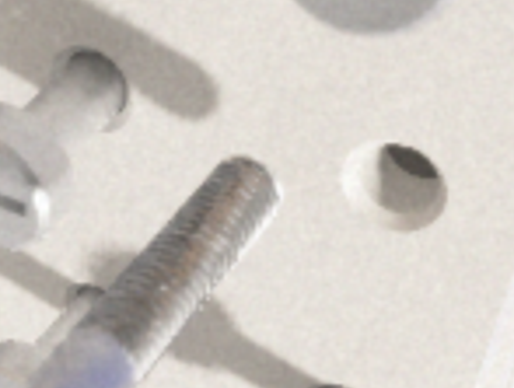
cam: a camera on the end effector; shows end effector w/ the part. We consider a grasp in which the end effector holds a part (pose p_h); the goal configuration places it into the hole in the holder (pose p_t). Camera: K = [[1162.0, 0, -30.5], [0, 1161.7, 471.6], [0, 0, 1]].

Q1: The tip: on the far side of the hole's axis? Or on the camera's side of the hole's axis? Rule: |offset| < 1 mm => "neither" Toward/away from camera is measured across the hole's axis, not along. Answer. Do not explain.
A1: far side
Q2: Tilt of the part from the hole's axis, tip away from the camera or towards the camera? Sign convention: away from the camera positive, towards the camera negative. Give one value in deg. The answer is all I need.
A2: 3
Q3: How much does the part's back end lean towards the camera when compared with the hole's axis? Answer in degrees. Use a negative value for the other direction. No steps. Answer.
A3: 3
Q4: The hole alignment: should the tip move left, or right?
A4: right
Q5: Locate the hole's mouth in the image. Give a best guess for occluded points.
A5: (393, 186)
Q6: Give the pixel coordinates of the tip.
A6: (248, 187)
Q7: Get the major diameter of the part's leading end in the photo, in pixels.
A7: 75
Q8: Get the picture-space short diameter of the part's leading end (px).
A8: 60
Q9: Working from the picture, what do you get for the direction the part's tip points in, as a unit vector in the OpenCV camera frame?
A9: [0.57, -0.65, 0.50]
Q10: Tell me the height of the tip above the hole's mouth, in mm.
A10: 7.7
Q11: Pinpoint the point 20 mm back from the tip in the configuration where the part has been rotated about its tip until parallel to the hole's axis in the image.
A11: (146, 309)
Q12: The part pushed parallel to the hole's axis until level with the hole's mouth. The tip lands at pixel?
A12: (283, 145)
